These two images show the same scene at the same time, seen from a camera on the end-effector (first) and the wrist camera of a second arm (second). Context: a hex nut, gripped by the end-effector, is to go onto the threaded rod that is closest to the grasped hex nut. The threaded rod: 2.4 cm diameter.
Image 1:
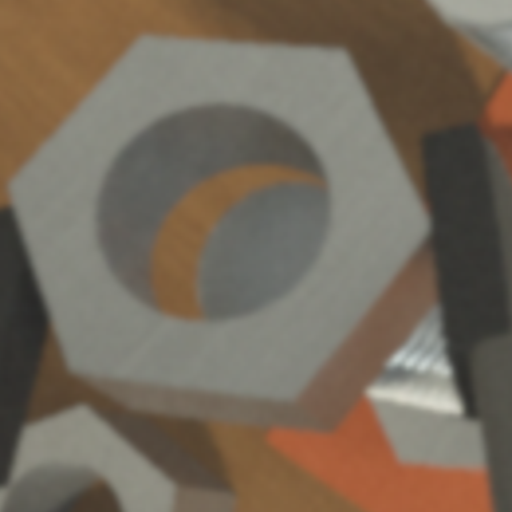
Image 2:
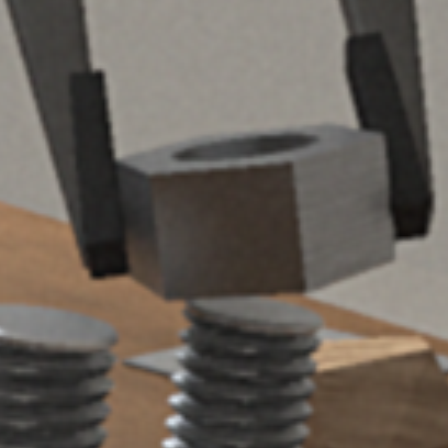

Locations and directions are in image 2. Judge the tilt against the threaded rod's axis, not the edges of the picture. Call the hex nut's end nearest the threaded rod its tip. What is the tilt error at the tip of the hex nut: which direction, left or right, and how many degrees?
Right, 14°

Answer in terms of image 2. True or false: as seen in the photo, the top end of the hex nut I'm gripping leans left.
True

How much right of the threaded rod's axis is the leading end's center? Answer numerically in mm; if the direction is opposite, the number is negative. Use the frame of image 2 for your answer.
-0.1

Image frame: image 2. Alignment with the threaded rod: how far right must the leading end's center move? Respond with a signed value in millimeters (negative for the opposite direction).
0.1

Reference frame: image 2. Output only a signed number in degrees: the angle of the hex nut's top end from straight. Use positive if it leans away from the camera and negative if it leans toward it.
-4
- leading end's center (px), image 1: [257, 262]
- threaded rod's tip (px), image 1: [282, 272]
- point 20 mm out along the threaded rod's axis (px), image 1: [195, 239]
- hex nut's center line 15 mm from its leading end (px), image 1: [224, 225]
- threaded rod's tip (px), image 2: [254, 307]
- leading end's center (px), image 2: [259, 270]
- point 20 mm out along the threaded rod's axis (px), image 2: [272, 187]
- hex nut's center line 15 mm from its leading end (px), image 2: [248, 180]
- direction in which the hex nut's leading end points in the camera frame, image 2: [0.14, 0.97, 0.19]
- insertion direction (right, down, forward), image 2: [-0.12, 0.98, 0.16]
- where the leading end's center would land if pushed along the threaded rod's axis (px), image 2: [253, 307]
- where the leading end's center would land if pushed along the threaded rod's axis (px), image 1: [282, 272]
